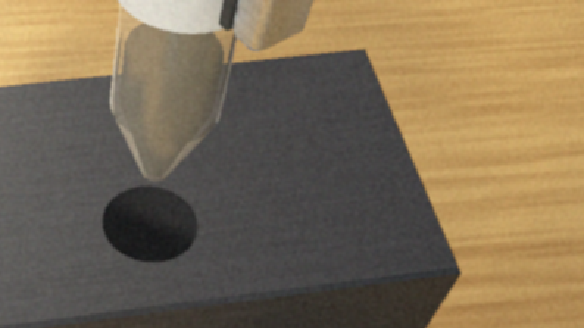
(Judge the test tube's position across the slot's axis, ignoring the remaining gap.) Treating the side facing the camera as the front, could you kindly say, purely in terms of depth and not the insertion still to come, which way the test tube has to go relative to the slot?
Toward the back
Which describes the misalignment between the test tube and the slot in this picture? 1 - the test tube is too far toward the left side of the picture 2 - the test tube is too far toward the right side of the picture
1
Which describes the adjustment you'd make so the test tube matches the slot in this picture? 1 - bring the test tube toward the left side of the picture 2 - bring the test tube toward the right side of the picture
2
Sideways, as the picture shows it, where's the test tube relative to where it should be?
Too far left
